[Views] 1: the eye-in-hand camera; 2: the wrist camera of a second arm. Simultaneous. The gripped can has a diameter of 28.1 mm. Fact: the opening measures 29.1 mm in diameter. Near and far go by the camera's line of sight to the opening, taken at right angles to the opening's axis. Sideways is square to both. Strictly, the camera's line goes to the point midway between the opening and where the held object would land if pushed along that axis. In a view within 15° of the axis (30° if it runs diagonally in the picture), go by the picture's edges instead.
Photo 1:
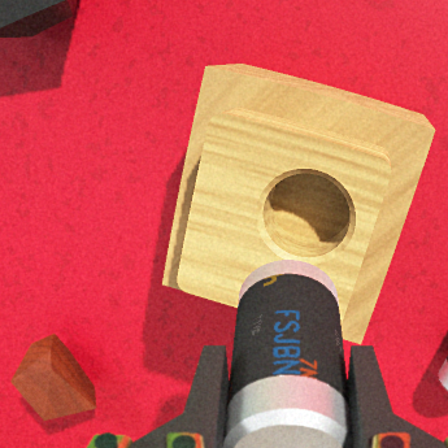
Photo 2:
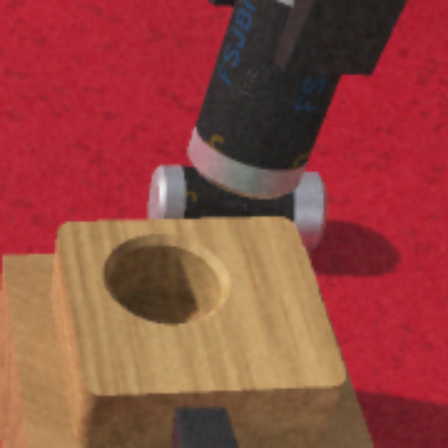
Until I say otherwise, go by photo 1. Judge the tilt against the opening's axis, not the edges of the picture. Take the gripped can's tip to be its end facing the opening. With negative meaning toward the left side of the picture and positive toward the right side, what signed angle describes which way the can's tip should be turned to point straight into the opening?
+13°

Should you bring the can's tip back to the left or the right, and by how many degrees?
The right, 13°

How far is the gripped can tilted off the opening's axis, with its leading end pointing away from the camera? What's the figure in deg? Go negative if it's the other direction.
-9

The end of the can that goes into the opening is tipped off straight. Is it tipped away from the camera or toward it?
toward

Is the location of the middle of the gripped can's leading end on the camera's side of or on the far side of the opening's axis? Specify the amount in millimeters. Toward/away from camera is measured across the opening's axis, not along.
Far side, 13.7 mm

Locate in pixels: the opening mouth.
[305, 217]

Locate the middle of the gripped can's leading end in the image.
[288, 297]

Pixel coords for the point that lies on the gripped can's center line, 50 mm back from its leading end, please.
[288, 432]

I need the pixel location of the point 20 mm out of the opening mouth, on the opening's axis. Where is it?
[297, 235]

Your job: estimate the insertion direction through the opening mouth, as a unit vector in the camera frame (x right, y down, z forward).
[0.15, -0.45, 0.88]

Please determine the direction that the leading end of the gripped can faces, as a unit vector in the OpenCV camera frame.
[0.00, -0.64, 0.76]

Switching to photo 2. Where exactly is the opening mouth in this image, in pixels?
[166, 278]

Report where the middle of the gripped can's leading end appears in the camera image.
[240, 172]

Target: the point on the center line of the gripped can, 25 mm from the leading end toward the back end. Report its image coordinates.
[274, 78]

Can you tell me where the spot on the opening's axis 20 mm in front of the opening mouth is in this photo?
[178, 220]

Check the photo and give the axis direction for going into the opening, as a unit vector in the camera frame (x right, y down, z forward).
[-0.06, 0.65, 0.76]

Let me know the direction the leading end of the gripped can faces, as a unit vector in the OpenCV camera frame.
[-0.22, 0.78, 0.59]

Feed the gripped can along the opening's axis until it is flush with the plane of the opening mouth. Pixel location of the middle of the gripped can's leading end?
[217, 268]

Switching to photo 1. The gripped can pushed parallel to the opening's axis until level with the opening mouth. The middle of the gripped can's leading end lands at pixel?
[302, 258]

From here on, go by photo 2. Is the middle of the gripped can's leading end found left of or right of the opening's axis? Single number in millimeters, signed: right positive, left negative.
12.4

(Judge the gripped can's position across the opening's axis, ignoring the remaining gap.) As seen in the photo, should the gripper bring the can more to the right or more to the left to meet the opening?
It should bring it more to the left.
